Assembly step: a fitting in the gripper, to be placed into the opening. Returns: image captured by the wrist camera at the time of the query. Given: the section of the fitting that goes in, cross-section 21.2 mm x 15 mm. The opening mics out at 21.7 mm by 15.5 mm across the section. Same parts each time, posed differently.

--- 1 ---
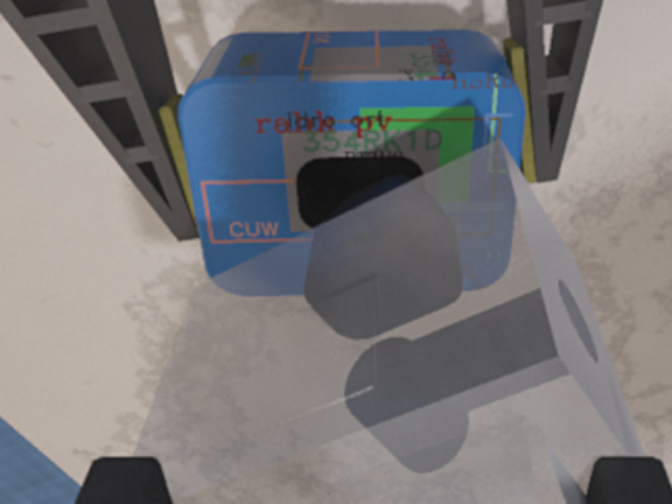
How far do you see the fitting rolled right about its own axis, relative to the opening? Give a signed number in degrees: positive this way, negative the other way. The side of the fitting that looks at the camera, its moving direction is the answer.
-31

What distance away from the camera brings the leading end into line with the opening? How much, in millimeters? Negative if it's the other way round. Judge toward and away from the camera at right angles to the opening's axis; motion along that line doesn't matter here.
0.0

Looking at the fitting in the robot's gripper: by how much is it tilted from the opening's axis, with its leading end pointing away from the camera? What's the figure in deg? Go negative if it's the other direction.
-3
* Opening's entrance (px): (360, 195)
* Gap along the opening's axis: 2.2 mm

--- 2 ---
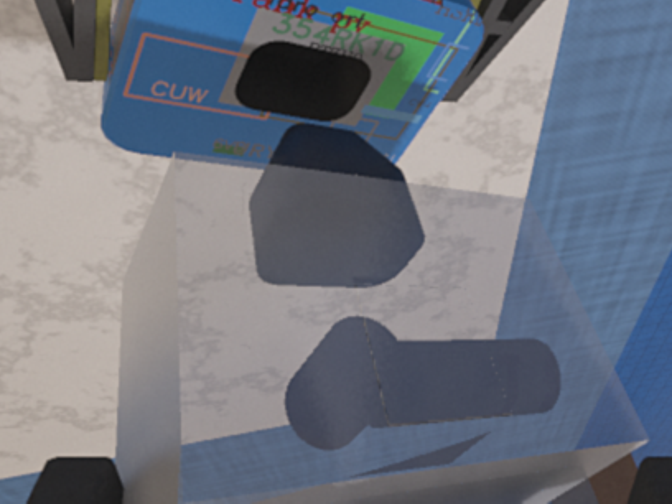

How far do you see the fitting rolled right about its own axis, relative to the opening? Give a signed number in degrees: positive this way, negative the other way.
0

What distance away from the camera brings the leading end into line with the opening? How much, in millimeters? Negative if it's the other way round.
0.1

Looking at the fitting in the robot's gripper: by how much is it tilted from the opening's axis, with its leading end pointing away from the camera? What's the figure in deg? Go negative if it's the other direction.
0
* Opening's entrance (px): (304, 84)
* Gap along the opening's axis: 14.1 mm

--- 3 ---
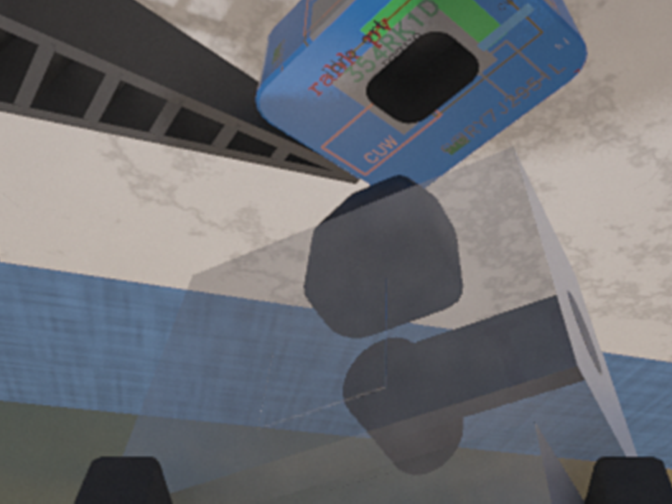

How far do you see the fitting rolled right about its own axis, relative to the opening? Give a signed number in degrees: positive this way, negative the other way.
19

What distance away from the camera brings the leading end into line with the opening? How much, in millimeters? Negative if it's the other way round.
-4.9

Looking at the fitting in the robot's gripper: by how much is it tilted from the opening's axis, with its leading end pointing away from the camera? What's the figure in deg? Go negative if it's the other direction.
10
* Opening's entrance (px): (422, 80)
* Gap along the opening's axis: 26.4 mm

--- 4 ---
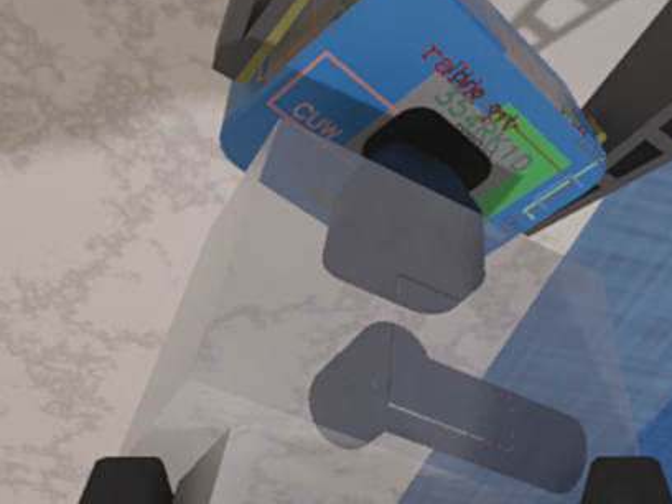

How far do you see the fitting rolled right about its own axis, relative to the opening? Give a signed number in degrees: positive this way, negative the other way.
-17

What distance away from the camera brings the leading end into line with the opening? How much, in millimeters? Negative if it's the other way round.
1.1

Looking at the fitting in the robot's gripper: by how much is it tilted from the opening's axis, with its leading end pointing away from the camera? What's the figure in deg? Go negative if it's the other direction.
0
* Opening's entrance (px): (428, 160)
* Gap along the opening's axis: 2.7 mm

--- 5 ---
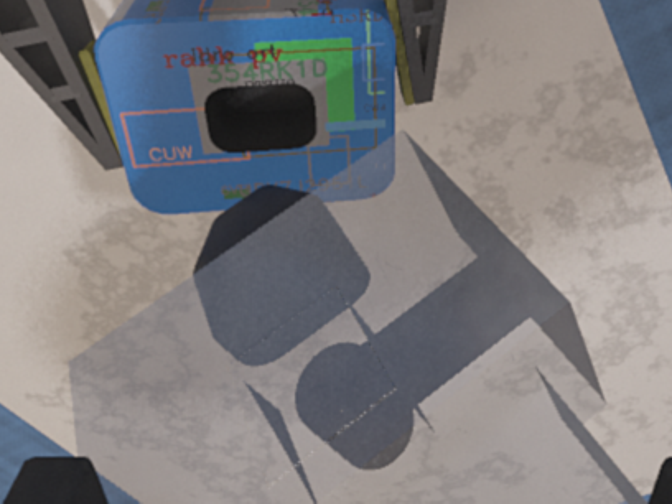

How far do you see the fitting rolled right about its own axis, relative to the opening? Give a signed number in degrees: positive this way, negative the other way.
-24
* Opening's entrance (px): (261, 119)
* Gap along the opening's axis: 30.5 mm

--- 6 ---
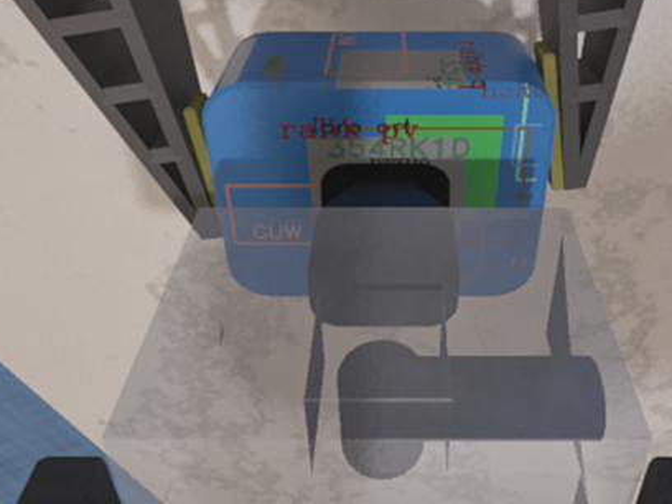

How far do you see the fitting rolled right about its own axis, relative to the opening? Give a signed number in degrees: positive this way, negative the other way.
0

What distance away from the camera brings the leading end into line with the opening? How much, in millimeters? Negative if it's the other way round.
0.0

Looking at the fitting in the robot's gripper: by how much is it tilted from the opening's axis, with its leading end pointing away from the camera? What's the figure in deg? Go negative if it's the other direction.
0
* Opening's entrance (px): (385, 201)
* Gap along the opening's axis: 0.4 mm
